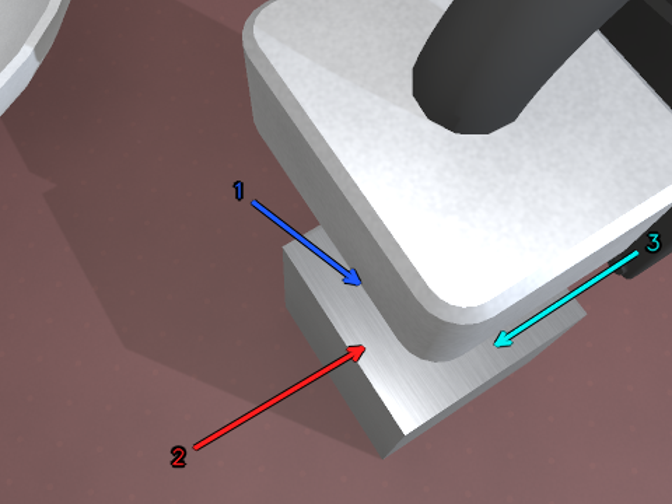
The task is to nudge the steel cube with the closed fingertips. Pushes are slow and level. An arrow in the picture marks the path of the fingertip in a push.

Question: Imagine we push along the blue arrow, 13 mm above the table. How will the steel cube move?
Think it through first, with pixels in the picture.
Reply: The push goes from [253, 202] to [357, 282].
In the picture, it goes mostly right.
The center of mass is at [417, 309]. Projected to the push's height, it's at [411, 321].
The push's line passes through the center of mass.
Pushing right, through the center of mass, slides it with almost no turn.
Answer: It slides along with almost no turn.
